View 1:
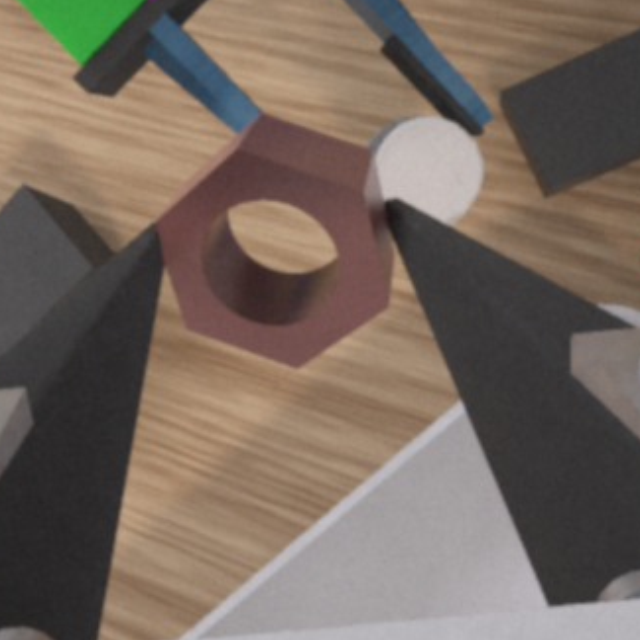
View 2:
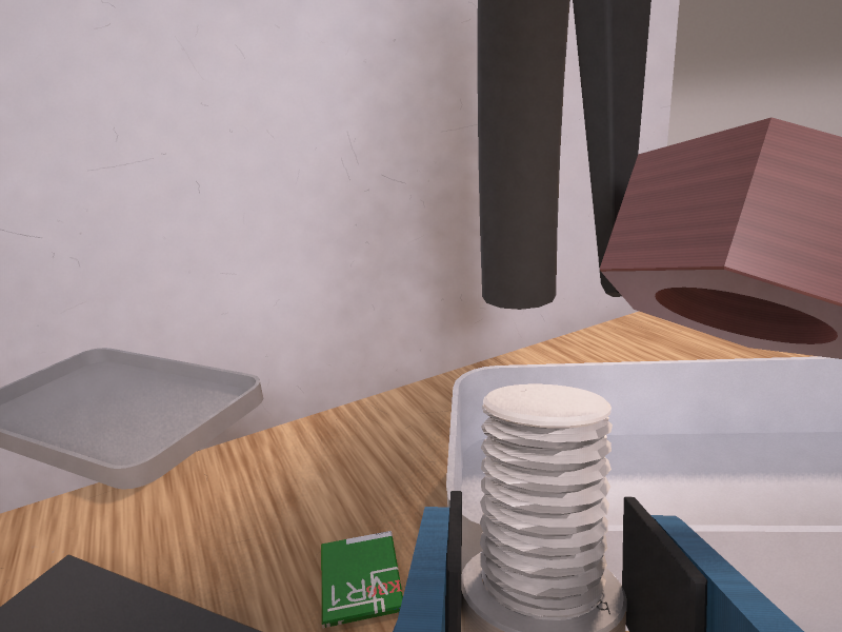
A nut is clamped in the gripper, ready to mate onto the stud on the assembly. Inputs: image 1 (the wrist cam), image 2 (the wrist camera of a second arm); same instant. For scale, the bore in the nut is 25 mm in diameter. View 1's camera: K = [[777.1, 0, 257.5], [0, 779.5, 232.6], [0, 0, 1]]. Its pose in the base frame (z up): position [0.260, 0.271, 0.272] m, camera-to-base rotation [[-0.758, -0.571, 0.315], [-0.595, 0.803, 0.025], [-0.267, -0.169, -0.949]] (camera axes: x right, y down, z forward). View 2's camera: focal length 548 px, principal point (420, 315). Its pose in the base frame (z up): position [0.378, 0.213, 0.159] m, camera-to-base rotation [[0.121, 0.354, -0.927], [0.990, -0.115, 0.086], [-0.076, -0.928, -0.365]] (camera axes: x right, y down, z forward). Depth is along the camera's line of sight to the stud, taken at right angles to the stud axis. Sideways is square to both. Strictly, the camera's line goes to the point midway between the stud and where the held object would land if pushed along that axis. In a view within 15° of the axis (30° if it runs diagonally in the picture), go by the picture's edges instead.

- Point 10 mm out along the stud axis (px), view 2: (547, 345)
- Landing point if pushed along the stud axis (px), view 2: (731, 424)
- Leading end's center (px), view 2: (739, 316)
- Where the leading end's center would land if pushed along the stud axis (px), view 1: (296, 215)
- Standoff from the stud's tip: 17.2 mm
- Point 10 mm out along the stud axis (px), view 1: (432, 169)
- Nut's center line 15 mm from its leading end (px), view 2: (767, 227)
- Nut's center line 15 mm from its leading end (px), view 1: (274, 251)
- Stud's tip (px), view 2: (545, 398)
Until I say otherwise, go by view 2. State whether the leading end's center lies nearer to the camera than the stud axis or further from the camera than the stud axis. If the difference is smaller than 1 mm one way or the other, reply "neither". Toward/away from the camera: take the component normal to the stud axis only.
Nearer
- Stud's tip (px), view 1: (428, 171)
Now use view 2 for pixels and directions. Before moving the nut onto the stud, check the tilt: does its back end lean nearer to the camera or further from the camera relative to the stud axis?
Further
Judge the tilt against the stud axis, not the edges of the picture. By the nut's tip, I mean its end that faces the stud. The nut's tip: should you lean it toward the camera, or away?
away
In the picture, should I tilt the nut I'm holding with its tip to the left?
No
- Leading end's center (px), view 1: (289, 217)
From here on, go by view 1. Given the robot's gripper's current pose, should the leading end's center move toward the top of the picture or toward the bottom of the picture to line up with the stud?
Up
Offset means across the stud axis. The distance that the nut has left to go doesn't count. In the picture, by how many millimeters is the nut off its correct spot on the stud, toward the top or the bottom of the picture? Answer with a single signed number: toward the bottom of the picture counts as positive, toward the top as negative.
+9.6 mm
